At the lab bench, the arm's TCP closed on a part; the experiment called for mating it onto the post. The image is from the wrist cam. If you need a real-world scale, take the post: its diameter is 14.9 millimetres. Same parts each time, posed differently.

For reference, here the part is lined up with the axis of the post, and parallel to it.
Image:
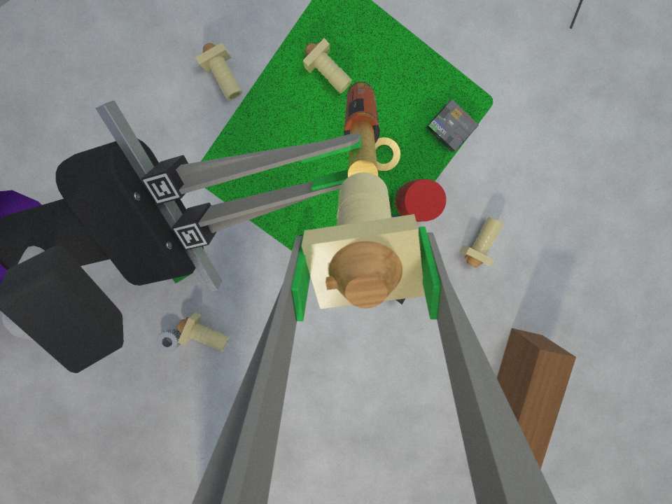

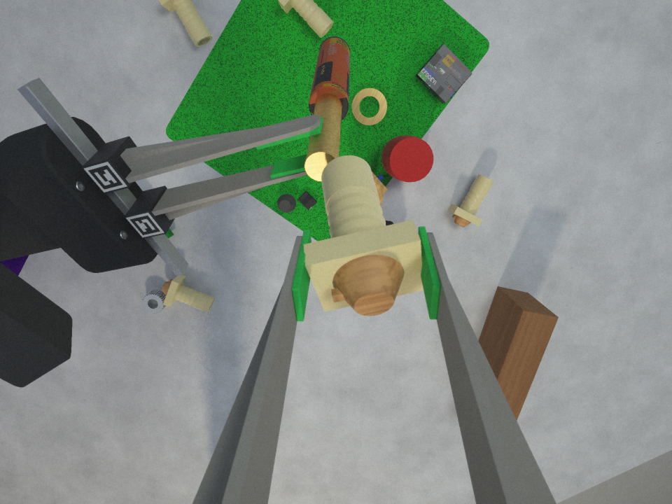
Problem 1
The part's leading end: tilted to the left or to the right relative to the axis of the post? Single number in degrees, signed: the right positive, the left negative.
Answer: -8.8
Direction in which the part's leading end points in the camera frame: [-0.12, -0.74, 0.67]
